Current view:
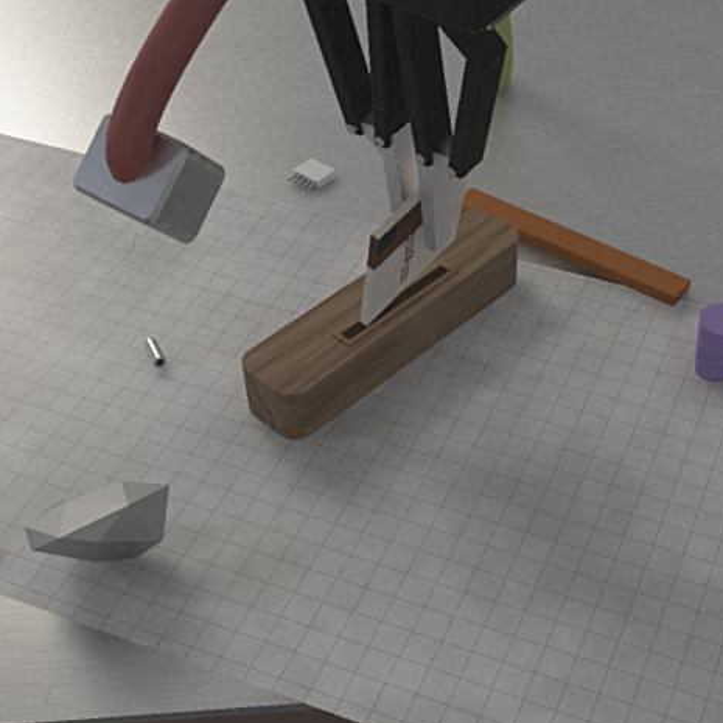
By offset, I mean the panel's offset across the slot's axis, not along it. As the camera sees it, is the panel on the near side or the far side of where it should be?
the near side
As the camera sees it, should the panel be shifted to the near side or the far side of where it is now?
the far side
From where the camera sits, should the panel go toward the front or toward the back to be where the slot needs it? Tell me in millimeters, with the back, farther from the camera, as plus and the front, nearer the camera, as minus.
+2.0 mm
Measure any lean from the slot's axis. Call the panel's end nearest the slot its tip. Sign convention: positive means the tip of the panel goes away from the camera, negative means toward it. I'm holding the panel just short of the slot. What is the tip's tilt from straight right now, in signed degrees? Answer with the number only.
16
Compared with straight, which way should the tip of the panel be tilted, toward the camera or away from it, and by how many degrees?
Toward the camera, 16°
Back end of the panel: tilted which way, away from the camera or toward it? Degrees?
Toward the camera, 16°
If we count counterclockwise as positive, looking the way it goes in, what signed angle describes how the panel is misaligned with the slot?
6°
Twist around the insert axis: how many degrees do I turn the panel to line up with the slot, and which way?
6°, clockwise
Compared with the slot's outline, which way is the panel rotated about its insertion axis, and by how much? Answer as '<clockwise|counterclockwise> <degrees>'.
counterclockwise 6
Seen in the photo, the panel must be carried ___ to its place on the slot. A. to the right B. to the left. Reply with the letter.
B
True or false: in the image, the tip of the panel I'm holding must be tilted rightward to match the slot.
True
